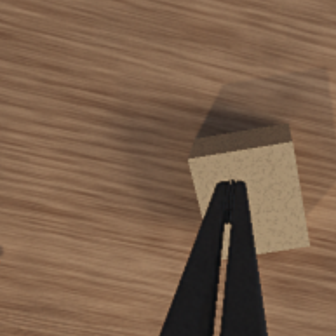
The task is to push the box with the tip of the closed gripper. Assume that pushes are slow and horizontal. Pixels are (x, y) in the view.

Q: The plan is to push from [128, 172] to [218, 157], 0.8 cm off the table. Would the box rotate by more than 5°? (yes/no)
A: yes
